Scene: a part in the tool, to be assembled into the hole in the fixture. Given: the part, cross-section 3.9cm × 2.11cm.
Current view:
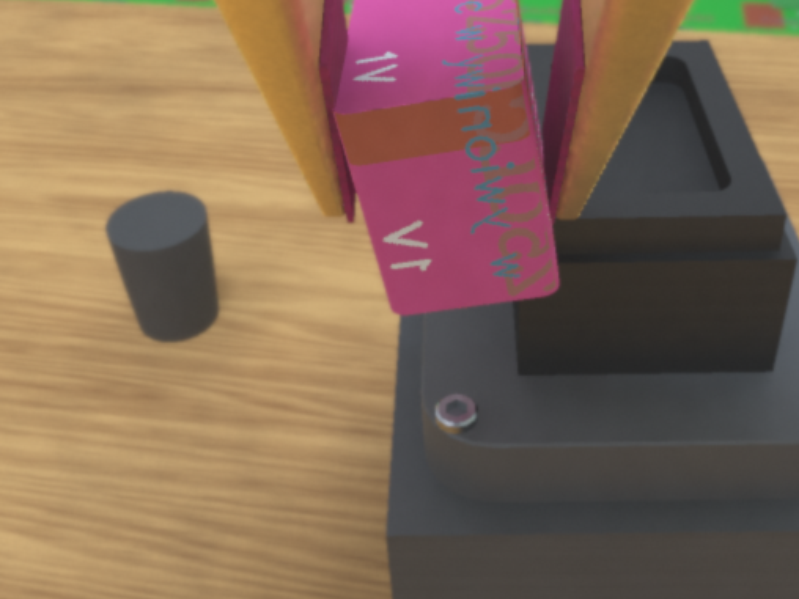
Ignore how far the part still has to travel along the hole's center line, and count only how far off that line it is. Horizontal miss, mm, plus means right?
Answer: -23.0 mm
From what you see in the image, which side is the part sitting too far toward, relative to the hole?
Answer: The left
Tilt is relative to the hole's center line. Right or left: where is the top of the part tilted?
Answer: left
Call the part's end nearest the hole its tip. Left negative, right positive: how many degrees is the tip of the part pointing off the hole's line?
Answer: 9°
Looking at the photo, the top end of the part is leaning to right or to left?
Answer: left
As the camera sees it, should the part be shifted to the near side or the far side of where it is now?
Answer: the far side
